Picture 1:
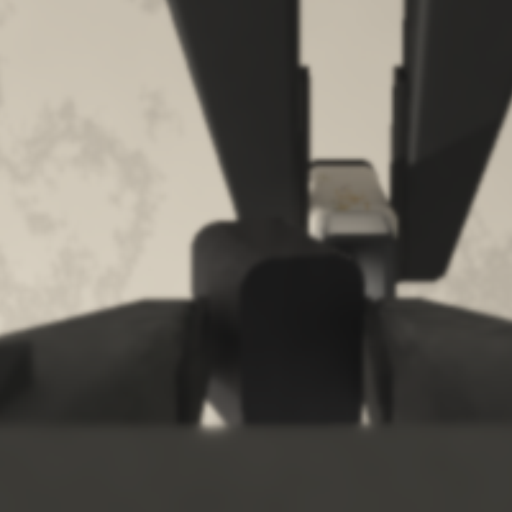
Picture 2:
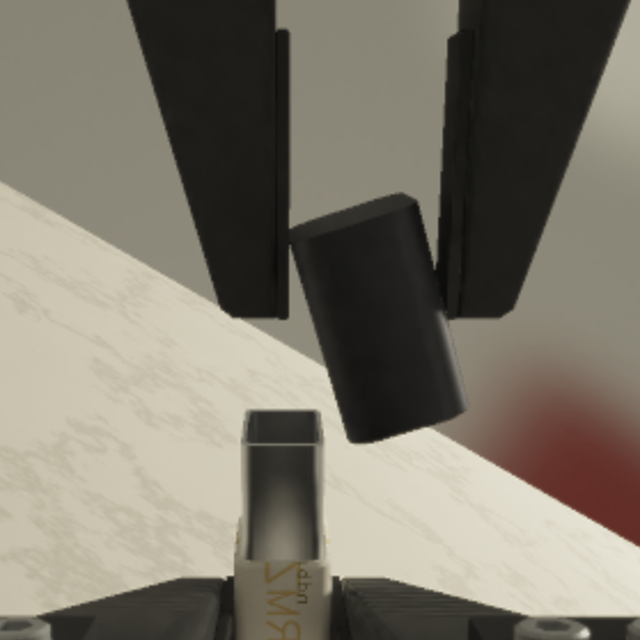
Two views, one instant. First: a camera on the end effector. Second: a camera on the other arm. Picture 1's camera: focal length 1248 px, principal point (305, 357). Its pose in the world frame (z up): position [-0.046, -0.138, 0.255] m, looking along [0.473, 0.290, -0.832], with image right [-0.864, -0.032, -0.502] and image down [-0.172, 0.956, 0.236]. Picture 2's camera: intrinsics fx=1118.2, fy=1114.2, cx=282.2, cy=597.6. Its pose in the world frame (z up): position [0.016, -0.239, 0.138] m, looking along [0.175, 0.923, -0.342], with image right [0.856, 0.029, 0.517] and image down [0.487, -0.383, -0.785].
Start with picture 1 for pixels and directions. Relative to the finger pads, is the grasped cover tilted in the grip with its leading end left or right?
left
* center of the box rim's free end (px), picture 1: (359, 305)
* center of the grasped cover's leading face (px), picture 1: (246, 309)
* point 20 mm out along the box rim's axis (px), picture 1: (368, 346)
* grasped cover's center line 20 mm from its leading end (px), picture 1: (291, 349)
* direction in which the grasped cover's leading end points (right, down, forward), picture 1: [-0.31, -0.27, 0.91]
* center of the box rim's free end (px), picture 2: (282, 426)
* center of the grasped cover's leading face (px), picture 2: (401, 408)
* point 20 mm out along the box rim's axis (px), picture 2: (282, 268)
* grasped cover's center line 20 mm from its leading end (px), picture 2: (359, 256)
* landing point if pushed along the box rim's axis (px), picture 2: (400, 426)
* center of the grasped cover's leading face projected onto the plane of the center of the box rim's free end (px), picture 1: (247, 305)
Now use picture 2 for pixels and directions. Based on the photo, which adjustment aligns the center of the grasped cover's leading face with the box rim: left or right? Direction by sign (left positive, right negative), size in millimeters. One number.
15.4
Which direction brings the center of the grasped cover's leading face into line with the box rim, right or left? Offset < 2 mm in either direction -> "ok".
left
